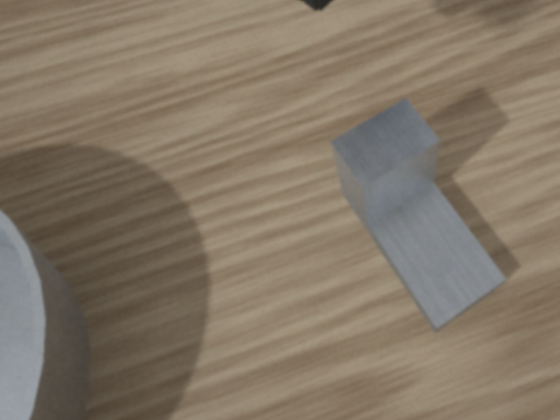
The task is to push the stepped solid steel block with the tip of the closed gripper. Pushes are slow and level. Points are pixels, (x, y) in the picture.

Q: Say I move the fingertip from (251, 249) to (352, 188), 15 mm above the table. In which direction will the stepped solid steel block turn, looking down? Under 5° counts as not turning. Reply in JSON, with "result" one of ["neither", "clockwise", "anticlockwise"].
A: {"result": "clockwise"}
